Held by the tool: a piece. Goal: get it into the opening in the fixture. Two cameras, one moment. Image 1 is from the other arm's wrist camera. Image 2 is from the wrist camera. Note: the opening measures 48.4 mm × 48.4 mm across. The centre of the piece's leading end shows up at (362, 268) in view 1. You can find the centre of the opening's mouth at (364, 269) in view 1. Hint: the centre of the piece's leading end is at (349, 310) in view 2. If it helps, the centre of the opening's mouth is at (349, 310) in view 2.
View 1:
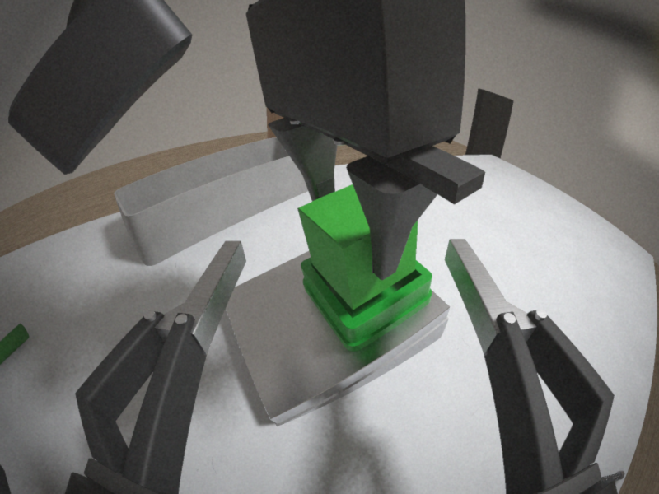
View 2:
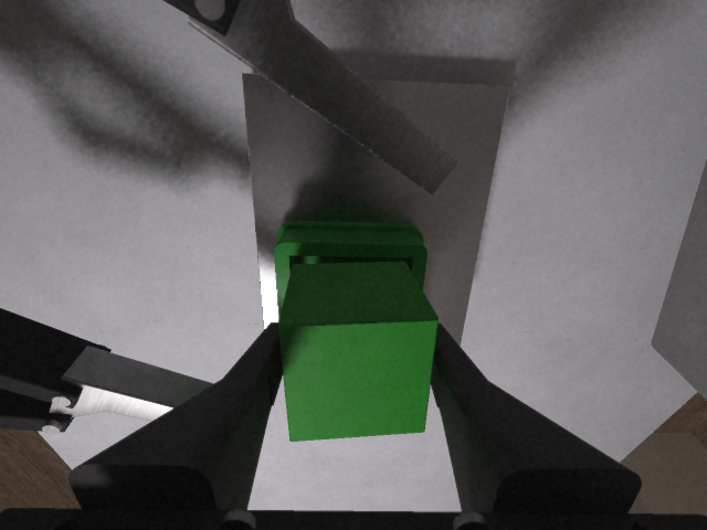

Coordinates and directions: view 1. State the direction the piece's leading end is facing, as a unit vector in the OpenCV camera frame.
[0.16, 0.76, 0.63]

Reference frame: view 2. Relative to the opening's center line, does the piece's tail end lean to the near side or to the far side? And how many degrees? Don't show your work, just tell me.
Far side, 0.2 deg

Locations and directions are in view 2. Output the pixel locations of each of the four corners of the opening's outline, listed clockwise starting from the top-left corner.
(289, 255), (413, 258), (402, 357), (293, 357)

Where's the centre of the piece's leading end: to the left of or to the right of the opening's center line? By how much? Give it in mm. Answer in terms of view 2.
0 mm

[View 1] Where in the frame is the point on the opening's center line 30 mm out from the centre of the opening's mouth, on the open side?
(361, 230)

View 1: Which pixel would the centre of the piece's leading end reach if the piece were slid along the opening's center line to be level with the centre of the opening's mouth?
(362, 270)

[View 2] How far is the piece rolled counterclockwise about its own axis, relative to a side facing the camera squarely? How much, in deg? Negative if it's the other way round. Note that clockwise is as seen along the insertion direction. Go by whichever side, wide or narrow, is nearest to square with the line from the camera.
-6.4

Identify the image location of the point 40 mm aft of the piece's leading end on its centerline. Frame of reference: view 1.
(355, 210)

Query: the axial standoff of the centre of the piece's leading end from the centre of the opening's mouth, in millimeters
2 mm

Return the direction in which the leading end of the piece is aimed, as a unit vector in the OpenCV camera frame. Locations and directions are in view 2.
[-0.09, -0.38, 0.92]

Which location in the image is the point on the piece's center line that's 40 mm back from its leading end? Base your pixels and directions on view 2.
(358, 380)

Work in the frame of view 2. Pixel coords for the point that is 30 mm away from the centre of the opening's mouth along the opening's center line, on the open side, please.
(351, 357)

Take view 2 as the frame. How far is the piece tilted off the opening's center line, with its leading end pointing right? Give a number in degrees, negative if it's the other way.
-2.8

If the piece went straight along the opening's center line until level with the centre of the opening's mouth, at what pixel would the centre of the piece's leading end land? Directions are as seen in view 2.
(349, 307)

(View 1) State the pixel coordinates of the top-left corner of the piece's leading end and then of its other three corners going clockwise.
(314, 265), (369, 236), (413, 270), (353, 309)

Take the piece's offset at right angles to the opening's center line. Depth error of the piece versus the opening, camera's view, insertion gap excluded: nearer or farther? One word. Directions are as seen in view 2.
nearer

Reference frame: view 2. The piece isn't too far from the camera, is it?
No, it isn't.
